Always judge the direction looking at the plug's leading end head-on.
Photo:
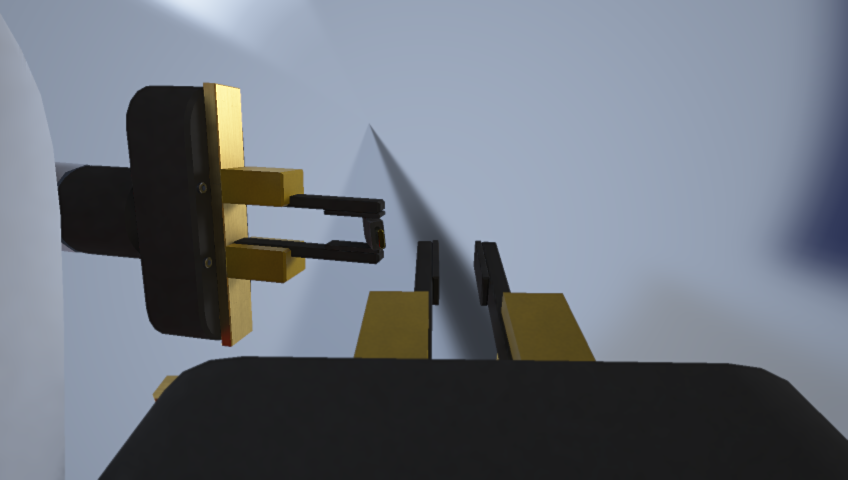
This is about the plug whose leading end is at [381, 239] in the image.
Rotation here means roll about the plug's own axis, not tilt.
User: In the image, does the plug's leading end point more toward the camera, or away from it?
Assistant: Toward
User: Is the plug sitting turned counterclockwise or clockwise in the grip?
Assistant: Counterclockwise
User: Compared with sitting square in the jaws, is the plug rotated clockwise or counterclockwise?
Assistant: Counterclockwise
